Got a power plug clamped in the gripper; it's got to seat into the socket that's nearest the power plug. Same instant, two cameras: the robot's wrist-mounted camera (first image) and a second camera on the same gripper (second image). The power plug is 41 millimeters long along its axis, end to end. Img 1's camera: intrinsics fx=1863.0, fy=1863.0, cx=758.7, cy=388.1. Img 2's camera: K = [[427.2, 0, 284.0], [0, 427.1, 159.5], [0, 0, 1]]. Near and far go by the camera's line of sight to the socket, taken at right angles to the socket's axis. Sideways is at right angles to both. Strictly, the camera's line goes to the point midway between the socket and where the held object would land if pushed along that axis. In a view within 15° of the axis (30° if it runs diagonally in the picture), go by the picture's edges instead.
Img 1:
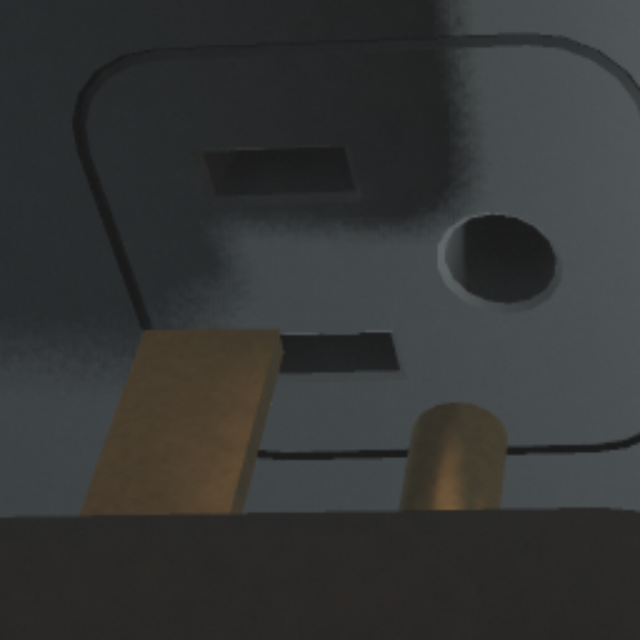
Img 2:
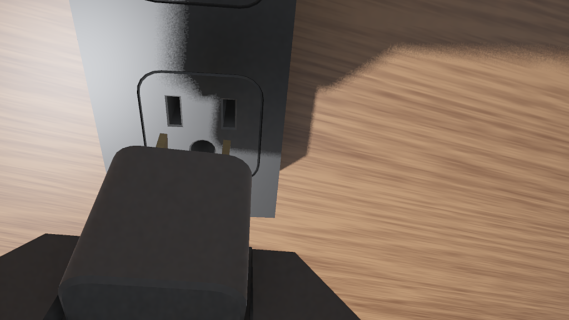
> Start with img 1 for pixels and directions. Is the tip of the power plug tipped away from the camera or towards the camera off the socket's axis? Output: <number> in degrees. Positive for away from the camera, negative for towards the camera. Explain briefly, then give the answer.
Tip at [342, 433]
10 mm back along its center line: [312, 579]
If it were straight, that would be at [298, 579]
The difference has a component of 3.1 px towards the camera
At about 14.51 px/mm, that's 3.1 / 14.51 = 0.2 mm
Its back end leans asin(0.2 / 10) = 1° that way, so its tip points away from the camera
Final answer: 1

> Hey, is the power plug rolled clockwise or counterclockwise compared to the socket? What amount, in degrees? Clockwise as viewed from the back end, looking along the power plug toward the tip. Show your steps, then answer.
Across its tip, its midline runs from [177, 435] to [507, 430]
Matched to the socket, that would run from [180, 444] to [505, 422]
So it's rolled about 4° clockwise
Final answer: clockwise, 4°

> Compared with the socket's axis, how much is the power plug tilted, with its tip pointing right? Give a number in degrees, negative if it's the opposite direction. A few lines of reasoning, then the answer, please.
Tip at [342, 433]
10 mm back along its center line: [312, 579]
If it were straight, that would be at [298, 579]
The difference has a component of 12.9 px right
At about 22.24 px/mm, that's 12.9 / 22.24 = 0.6 mm
Its back end leans asin(0.6 / 10) = 3° that way, so its tip points left
Final answer: -3
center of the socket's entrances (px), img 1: [395, 267]
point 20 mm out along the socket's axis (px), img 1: [318, 523]
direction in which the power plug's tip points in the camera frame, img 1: [-0.03, -0.65, 0.76]
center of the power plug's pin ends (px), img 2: [195, 165]
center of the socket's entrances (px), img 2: [202, 131]
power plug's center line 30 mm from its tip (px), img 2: [171, 288]
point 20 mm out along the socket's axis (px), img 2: [191, 185]
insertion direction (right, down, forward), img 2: [-0.04, -0.61, 0.79]
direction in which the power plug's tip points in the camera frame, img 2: [-0.03, -0.65, 0.76]
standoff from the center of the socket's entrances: 13.6 mm
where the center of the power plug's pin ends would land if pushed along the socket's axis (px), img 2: [202, 130]
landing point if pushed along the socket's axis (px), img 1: [392, 267]
